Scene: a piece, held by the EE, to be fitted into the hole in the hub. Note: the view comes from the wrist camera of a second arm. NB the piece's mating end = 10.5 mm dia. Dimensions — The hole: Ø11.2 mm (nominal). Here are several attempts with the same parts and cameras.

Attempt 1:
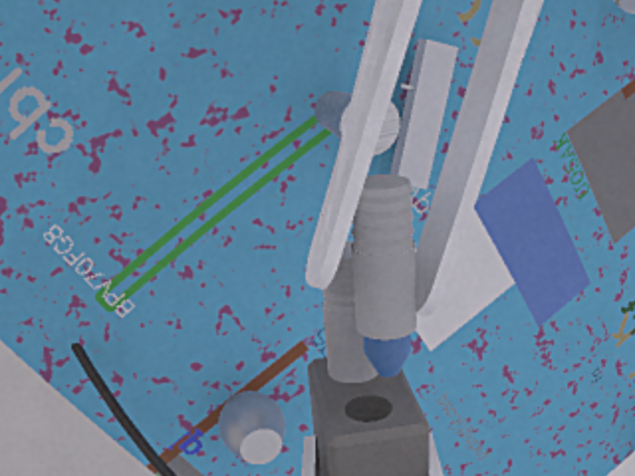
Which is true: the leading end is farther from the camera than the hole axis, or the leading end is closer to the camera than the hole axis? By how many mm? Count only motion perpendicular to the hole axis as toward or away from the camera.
1.9 mm farther
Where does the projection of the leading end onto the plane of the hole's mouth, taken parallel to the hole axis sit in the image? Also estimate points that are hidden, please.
x=389, y=402
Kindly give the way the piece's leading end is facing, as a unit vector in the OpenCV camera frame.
[0.08, 0.87, 0.49]

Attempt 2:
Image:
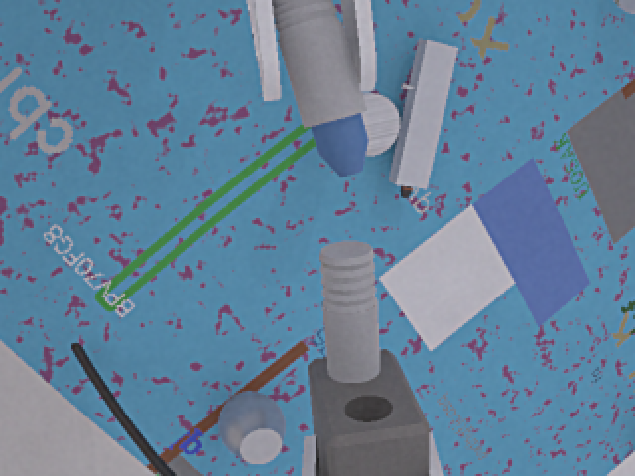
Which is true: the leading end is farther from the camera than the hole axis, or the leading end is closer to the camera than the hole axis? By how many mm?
5.4 mm farther
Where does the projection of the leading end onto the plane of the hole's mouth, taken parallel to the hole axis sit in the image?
x=364, y=396
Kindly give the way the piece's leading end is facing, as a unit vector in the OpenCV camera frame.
[0.27, 0.89, 0.36]

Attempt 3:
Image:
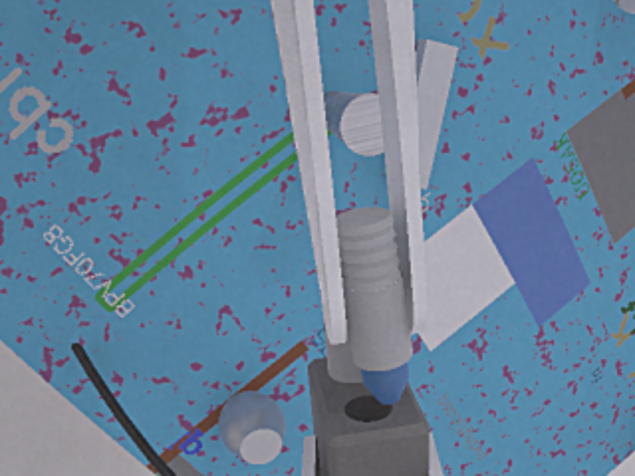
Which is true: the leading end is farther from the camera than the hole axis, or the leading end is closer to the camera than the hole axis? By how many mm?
0.4 mm farther
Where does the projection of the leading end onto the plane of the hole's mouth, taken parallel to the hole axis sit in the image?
x=389, y=406
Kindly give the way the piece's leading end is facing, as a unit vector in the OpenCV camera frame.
[0.18, 0.85, 0.50]

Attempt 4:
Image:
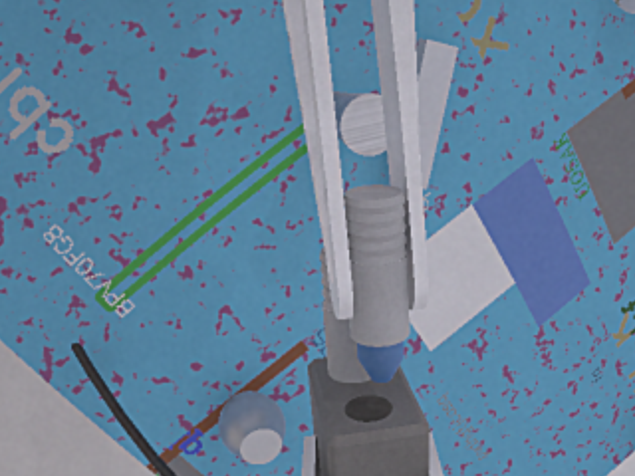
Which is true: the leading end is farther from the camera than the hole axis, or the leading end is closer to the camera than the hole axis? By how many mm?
4.0 mm farther
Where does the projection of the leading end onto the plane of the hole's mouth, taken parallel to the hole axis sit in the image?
x=382, y=398
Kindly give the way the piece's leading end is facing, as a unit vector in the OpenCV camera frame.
[0.08, 0.87, 0.49]

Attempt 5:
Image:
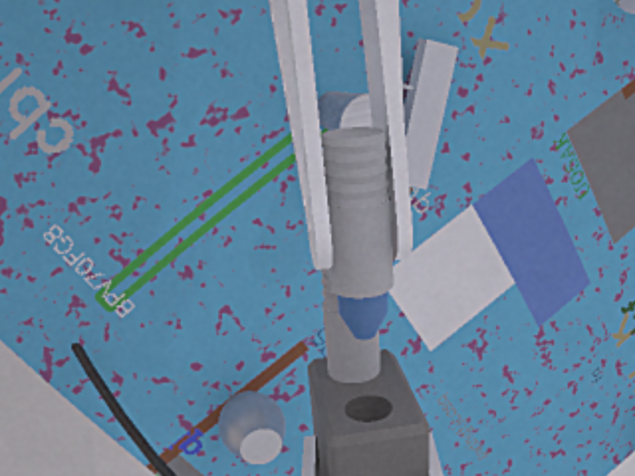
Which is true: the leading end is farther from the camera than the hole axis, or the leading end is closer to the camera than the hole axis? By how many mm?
0.0 mm
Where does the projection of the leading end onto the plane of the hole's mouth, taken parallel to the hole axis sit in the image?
x=368, y=408
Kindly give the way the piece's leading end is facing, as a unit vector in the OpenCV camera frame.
[0.08, 0.87, 0.49]

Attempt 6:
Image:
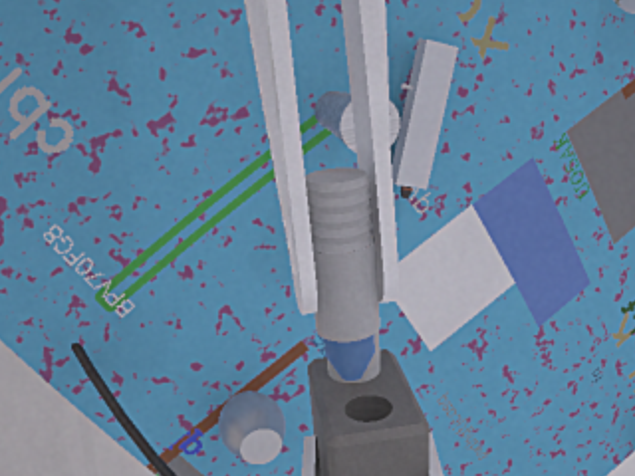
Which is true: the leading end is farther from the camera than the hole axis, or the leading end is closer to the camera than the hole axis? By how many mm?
4.8 mm closer
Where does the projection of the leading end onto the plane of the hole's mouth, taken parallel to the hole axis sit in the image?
x=354, y=420
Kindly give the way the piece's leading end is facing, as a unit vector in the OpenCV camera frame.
[0.09, 0.86, 0.50]

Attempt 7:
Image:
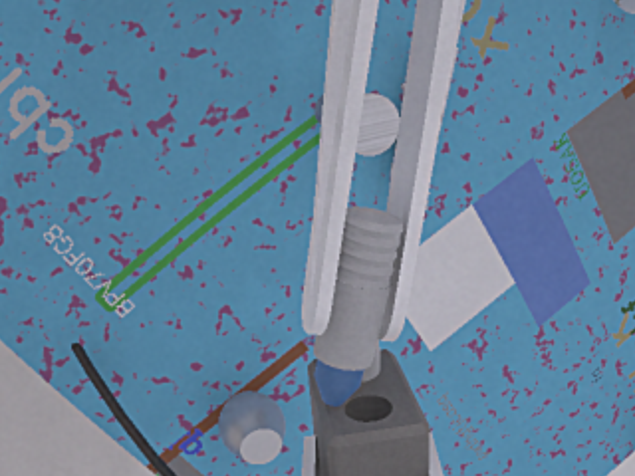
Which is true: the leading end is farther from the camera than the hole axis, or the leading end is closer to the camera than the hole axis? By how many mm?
0.3 mm closer
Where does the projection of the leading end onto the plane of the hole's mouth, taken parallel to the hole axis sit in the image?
x=333, y=411
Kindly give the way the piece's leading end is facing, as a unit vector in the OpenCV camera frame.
[-0.18, 0.87, 0.46]

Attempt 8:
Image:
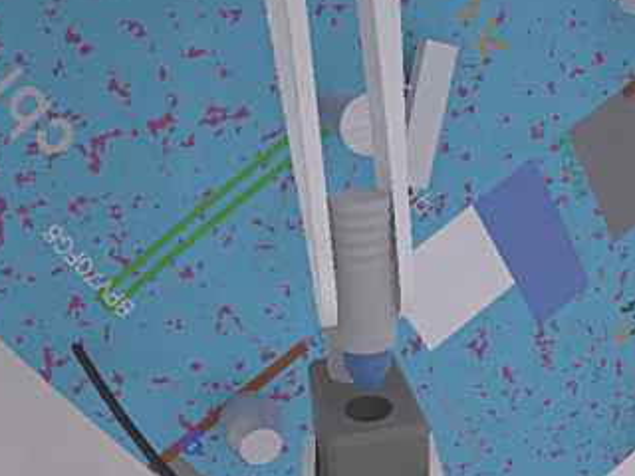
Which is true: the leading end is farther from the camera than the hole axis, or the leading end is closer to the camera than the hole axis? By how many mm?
0.2 mm farther
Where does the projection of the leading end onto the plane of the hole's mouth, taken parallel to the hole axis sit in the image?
x=369, y=407
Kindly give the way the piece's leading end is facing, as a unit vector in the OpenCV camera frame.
[0.08, 0.87, 0.50]
